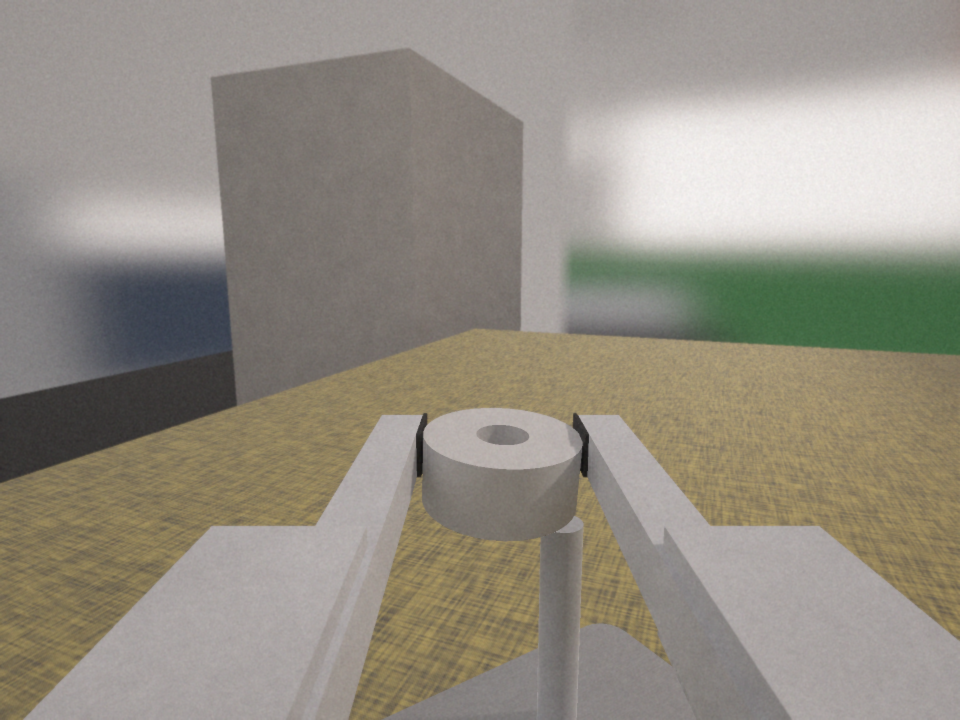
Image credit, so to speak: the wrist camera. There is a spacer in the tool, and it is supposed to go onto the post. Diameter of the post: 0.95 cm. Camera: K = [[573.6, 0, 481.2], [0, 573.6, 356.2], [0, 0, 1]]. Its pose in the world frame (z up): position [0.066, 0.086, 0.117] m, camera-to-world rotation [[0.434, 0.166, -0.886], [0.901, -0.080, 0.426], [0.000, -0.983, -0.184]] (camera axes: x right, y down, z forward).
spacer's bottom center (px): [498, 499]
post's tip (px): [562, 522]
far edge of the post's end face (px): [561, 513]
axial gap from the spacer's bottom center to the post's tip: 7 mm
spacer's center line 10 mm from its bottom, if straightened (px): [499, 454]
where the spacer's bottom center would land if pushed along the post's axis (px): [498, 531]
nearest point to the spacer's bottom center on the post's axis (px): [562, 491]

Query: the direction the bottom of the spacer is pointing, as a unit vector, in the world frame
[-0.08, -0.01, -1.00]

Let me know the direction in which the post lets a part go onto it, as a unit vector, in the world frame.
[0.00, 0.00, -1.00]

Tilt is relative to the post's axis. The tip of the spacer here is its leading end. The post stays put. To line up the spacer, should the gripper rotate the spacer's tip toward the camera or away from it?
Rotate the tip 3° toward the camera.

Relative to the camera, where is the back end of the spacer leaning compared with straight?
Toward the camera

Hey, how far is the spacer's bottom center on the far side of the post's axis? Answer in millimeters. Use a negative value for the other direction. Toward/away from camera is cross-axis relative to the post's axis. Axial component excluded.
-5

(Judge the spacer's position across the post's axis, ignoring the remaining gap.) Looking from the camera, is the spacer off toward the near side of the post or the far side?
Near side

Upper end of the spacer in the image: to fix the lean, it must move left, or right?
left

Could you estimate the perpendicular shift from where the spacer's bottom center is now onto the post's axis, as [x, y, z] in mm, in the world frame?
[2.6, 14.6, 0.0]
